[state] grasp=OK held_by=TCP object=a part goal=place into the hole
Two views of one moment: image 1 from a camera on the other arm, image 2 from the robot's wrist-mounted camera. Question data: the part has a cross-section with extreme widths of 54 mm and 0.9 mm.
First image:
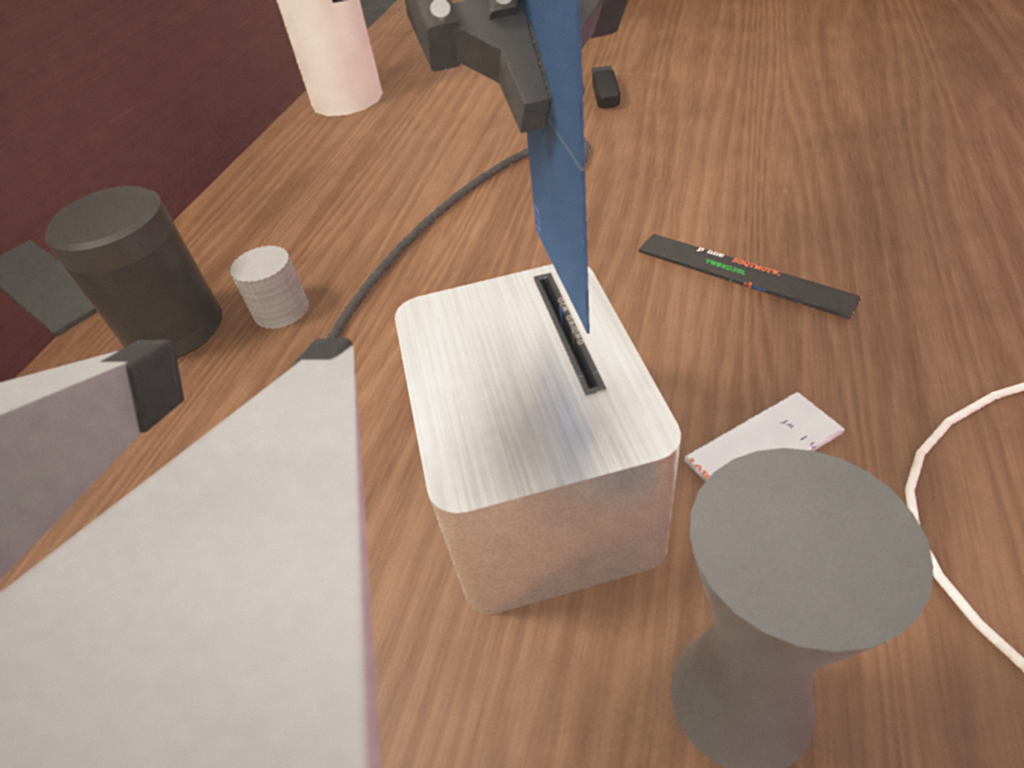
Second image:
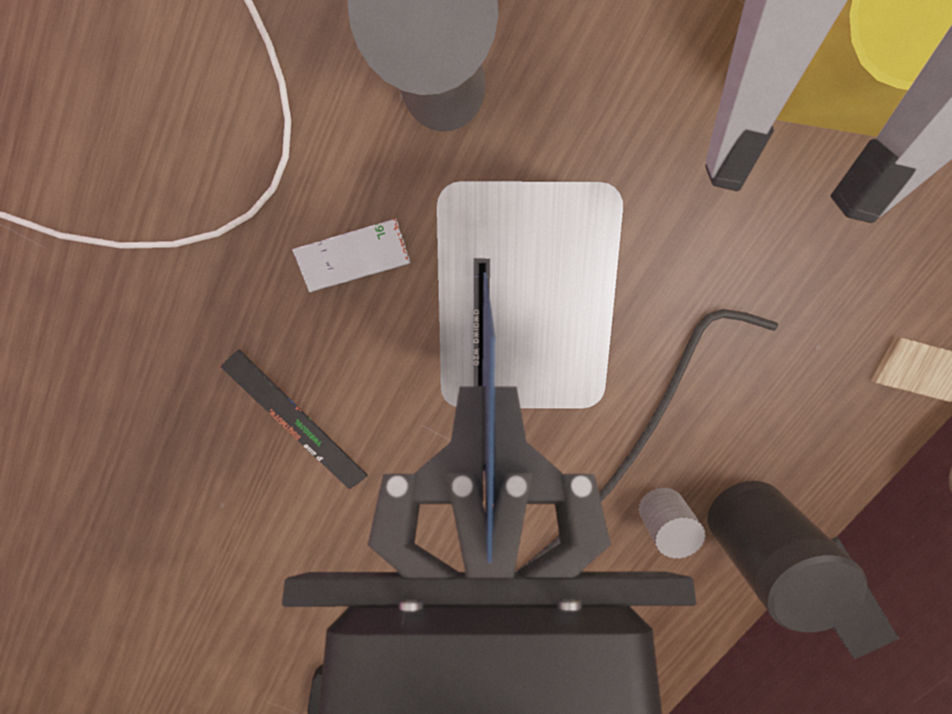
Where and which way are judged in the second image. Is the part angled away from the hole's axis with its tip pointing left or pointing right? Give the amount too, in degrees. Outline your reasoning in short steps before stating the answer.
Tip at (484, 345)
50 mm back along its center line: (487, 397)
If it were straight, that would be at (488, 397)
The difference has a component of 0.8 px left
At about 3.63 px/mm, that's 0.8 / 3.63 = 0.2 mm
Its back end leans asin(0.2 / 50) = 0° that way
Answer: 0 deg

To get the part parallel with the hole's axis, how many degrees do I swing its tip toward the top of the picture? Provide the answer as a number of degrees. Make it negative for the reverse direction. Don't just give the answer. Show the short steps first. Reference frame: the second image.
Tip at (484, 345)
50 mm back along its center line: (487, 397)
If it were straight, that would be at (488, 397)
The difference has a component of 0.0 px toward the top of the picture
At about 3.35 px/mm, that's 0.0 / 3.35 = 0.0 mm
Its back end leans asin(0.0 / 50) = 0° that way
Answer: 0

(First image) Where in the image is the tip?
(560, 277)

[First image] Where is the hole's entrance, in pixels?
(566, 327)

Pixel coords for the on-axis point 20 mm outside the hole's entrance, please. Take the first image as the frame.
(563, 278)

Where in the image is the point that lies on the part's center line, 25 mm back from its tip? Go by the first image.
(555, 205)

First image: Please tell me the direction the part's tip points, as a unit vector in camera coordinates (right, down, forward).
[0.11, 0.68, 0.72]

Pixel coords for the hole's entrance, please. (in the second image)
(481, 331)

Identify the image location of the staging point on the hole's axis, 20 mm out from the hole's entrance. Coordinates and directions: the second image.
(482, 344)

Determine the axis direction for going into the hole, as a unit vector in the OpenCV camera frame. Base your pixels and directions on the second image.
[-0.01, -0.32, 0.95]

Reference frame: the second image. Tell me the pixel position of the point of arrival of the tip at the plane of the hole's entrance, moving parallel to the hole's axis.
(483, 331)

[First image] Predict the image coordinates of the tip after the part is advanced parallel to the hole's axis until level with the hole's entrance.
(564, 327)

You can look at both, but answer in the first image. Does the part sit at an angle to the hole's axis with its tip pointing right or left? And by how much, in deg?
0 deg
